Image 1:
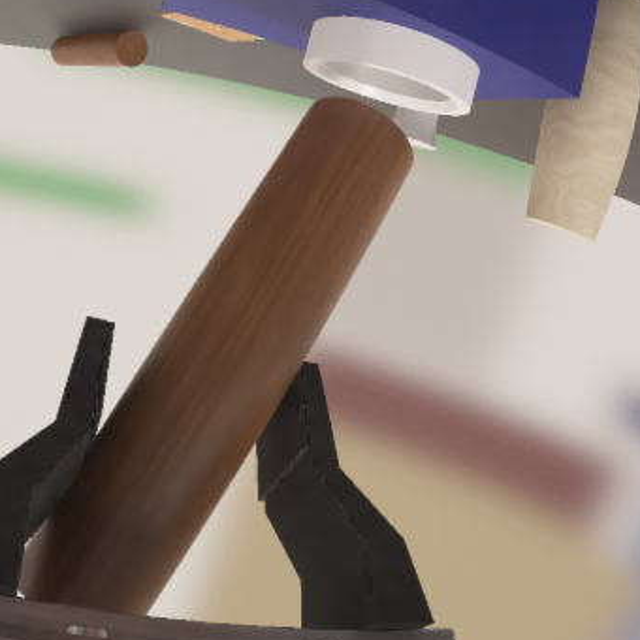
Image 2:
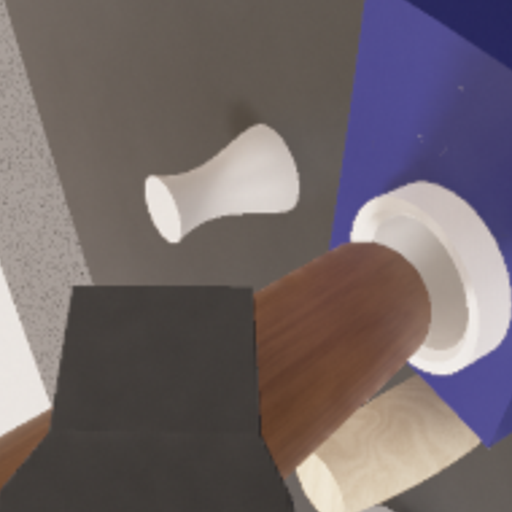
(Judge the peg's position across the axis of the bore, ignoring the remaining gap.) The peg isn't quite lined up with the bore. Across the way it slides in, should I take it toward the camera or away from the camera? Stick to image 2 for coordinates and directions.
away
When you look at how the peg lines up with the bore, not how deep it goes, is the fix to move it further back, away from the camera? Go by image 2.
Yes
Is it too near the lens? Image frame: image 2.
Yes
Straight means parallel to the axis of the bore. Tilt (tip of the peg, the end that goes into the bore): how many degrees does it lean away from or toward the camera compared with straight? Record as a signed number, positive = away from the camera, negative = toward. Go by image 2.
31°
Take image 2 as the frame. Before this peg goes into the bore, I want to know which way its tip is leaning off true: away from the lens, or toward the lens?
Away from the lens
